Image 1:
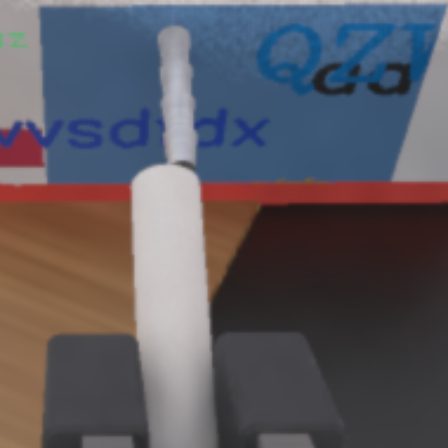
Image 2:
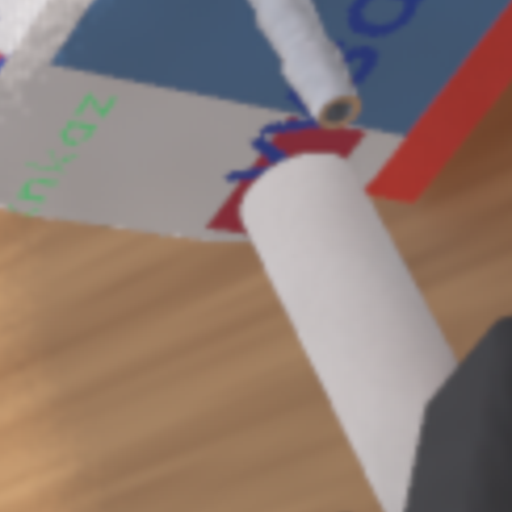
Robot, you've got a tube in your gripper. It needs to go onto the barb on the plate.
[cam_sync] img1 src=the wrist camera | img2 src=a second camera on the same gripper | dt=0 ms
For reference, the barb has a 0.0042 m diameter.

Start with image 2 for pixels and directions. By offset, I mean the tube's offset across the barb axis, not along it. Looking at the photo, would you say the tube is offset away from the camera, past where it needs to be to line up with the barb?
No
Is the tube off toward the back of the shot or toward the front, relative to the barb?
Toward the front
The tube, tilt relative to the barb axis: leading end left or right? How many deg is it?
0.0°
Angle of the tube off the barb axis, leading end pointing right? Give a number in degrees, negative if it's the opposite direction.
0.0
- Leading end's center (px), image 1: (165, 184)
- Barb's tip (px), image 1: (182, 168)
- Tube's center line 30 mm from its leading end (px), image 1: (177, 411)
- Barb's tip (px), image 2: (339, 112)
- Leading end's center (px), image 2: (297, 192)
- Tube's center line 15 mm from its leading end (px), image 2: (384, 362)
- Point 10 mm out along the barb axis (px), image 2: (395, 214)
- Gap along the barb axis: 6 mm
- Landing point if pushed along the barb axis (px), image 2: (263, 127)
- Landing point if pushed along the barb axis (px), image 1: (163, 142)
